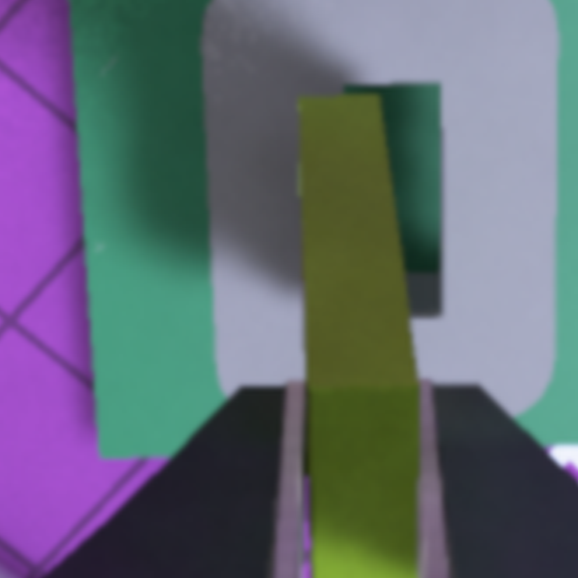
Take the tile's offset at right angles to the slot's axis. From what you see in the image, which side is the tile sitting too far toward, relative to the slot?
The left
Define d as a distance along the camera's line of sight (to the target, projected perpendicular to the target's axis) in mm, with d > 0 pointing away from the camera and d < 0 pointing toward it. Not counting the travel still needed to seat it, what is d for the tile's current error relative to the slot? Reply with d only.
-1
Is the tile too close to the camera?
Yes.
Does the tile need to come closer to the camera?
No.
